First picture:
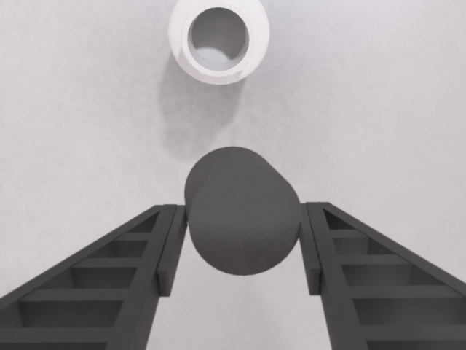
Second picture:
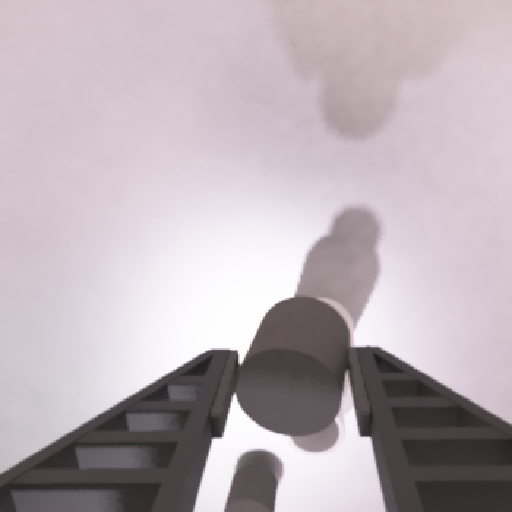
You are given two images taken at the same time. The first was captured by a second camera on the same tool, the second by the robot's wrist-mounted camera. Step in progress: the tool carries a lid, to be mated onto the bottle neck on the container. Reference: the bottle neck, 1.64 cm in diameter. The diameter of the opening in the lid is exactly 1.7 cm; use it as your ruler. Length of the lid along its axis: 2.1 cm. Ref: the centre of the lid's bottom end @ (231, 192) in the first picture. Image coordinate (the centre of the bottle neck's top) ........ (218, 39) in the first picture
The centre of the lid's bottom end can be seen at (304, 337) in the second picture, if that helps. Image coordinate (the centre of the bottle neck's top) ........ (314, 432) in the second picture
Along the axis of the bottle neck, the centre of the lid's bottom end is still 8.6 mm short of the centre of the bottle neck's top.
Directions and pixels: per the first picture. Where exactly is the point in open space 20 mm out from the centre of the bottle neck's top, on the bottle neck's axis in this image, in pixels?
(217, 47)
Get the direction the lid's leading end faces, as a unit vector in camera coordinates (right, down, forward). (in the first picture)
[-0.13, -0.21, 0.97]
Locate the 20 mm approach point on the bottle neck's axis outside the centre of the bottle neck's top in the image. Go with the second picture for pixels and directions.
(312, 484)
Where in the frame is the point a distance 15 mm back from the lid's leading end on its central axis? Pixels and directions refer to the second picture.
(292, 375)
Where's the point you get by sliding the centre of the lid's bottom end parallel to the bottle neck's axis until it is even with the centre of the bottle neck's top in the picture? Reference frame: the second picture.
(305, 321)
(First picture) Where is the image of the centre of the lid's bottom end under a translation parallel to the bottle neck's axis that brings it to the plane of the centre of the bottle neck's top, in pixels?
(230, 180)
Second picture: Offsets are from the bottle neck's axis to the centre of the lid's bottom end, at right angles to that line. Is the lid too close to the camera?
Yes.
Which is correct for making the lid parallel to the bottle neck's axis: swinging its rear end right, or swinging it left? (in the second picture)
right
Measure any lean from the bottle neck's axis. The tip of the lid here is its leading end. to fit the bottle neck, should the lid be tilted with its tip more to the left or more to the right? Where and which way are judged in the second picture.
left
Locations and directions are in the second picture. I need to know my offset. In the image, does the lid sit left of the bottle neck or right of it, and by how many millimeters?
Left of it, 4.0 mm
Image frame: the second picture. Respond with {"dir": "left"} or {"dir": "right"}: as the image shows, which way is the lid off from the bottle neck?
{"dir": "left"}
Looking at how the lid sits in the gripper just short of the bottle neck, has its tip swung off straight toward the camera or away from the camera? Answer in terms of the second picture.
Its tip has swung 6° toward the camera.
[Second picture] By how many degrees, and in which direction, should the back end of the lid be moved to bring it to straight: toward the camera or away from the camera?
6°, toward the camera
